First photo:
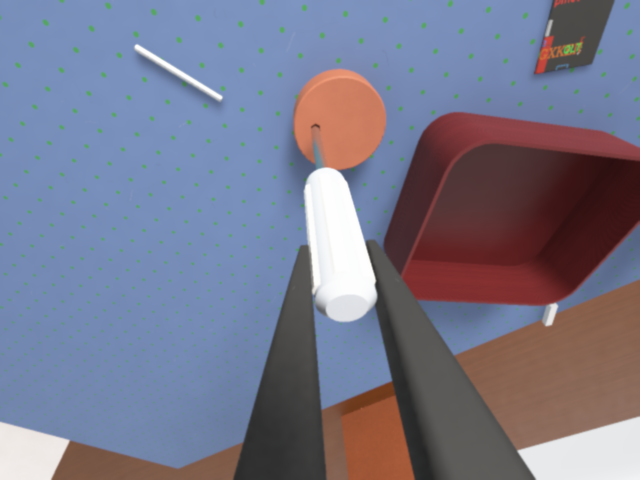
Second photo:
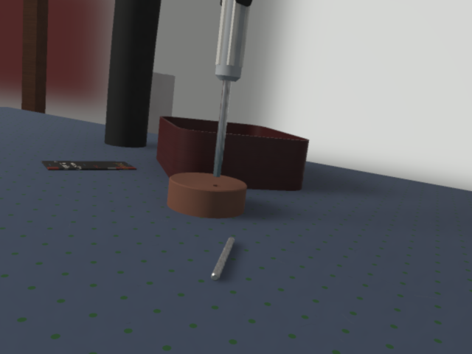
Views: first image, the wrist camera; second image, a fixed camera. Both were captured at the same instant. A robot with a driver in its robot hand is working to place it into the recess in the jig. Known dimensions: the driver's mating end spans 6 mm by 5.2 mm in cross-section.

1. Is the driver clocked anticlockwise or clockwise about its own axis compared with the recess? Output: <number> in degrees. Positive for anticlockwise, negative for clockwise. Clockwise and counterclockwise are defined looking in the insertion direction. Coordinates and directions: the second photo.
-1
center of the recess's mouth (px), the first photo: (315,128)
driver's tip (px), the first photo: (315,130)
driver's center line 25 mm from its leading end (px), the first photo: (317,145)
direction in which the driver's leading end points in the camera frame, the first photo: [-0.06, -0.63, 0.78]
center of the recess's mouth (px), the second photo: (216,185)
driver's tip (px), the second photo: (216,176)
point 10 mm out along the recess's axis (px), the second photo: (218,172)
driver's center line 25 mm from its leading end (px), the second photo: (220,143)
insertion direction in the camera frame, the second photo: [-0.12, 0.97, 0.19]
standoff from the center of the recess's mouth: 7.3 mm
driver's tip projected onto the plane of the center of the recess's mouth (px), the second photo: (215,186)
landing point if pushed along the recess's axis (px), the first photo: (314,126)

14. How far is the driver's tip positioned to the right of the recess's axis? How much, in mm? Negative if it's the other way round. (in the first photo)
-0.6

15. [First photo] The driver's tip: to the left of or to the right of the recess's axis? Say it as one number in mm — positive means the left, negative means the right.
+0.6
